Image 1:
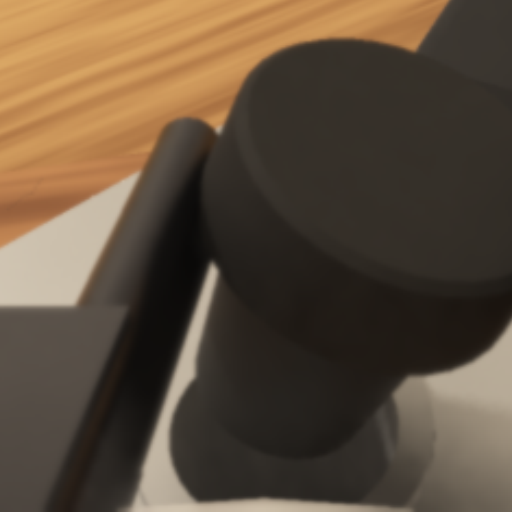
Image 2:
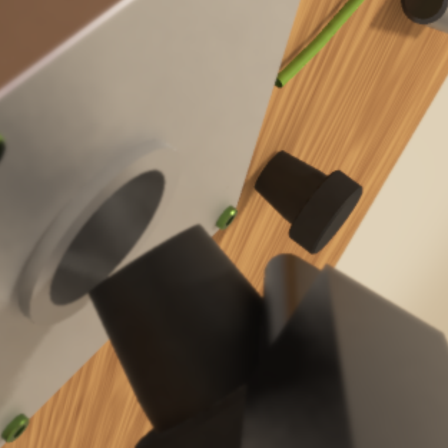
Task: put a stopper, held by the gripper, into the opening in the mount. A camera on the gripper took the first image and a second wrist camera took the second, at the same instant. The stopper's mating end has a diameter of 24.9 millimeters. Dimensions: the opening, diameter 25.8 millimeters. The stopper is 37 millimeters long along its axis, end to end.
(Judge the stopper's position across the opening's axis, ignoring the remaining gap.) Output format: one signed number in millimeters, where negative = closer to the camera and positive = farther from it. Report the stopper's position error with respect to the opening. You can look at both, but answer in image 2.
1.7
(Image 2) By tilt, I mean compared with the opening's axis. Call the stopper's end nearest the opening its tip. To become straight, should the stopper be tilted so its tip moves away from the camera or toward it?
It should be tilted so its tip moves away from the camera.
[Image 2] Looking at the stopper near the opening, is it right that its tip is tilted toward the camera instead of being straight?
Yes
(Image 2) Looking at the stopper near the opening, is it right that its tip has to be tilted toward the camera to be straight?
No
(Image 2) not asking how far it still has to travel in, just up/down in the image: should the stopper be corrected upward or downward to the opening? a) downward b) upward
a
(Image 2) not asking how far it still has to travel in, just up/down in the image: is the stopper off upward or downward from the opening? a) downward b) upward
b
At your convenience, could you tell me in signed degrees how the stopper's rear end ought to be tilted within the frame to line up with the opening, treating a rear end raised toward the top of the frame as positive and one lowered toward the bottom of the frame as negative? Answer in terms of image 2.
+19.0°
